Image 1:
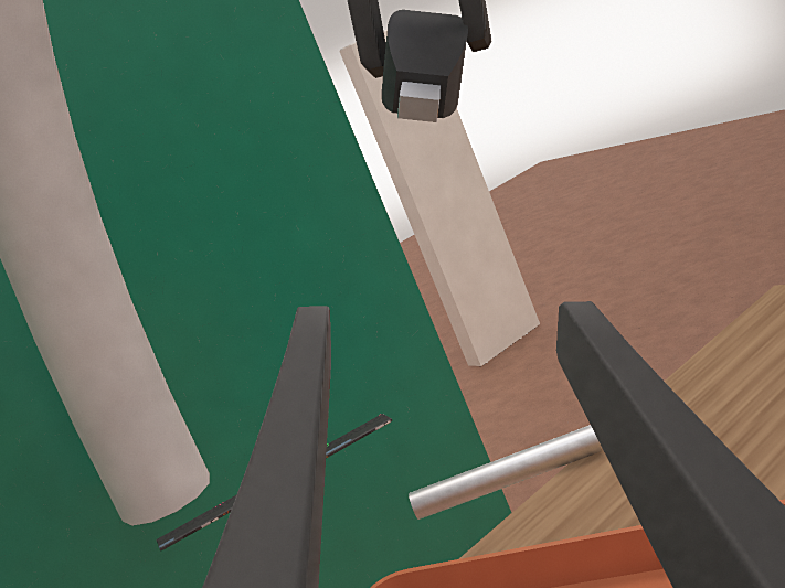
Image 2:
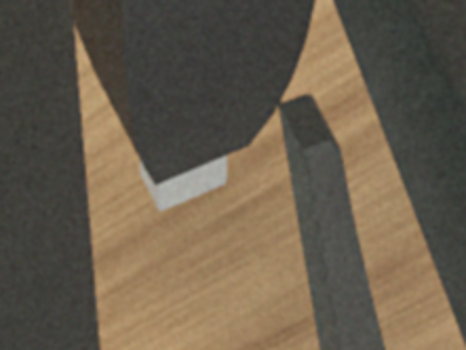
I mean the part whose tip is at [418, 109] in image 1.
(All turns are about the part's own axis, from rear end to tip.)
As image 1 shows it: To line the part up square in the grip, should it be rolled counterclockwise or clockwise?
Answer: counterclockwise

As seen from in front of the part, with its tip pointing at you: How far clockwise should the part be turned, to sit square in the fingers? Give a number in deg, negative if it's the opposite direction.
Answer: -22
